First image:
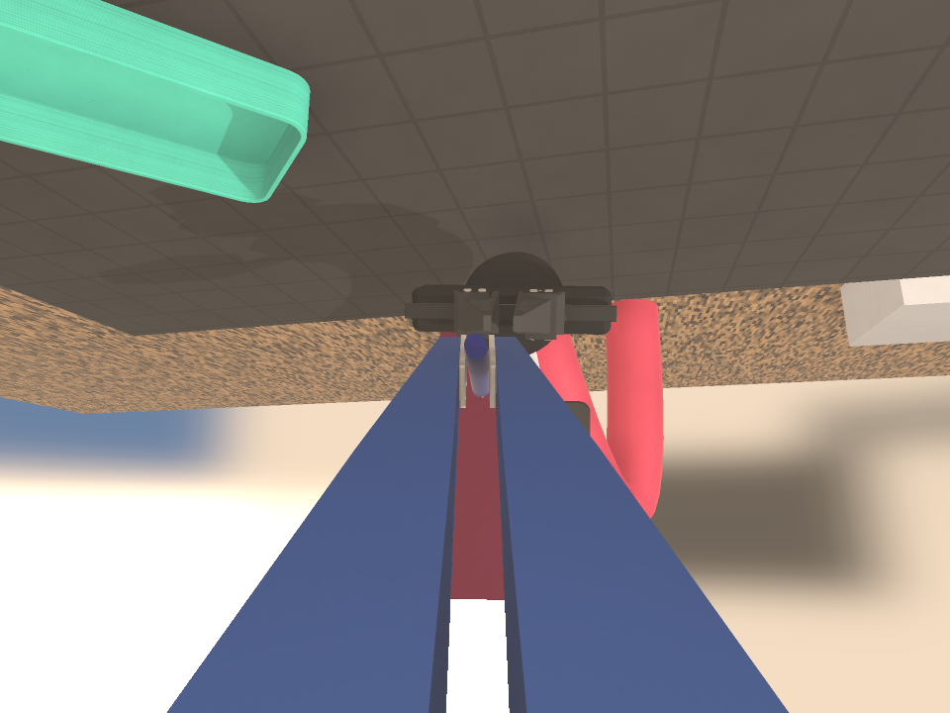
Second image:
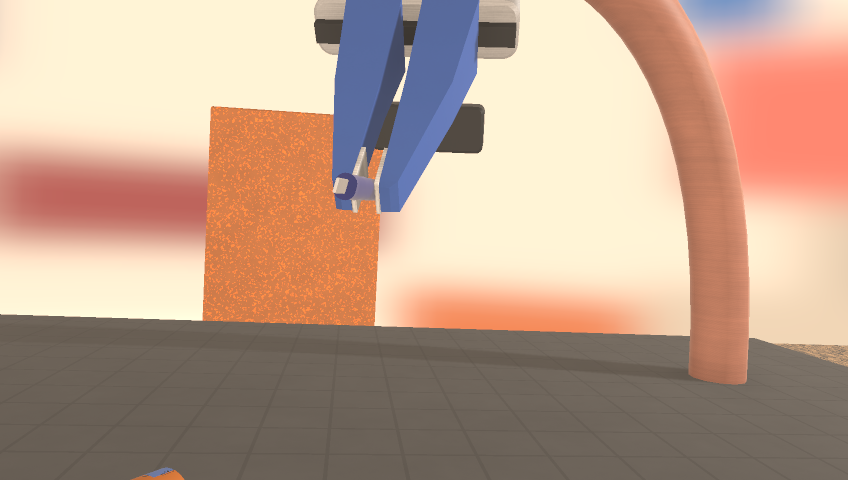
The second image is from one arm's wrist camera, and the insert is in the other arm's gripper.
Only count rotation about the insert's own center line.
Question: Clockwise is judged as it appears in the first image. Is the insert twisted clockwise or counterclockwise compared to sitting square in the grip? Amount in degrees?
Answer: 14° counterclockwise
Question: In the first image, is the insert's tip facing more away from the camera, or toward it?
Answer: Away
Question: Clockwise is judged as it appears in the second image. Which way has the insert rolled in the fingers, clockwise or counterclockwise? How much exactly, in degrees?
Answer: 14° clockwise
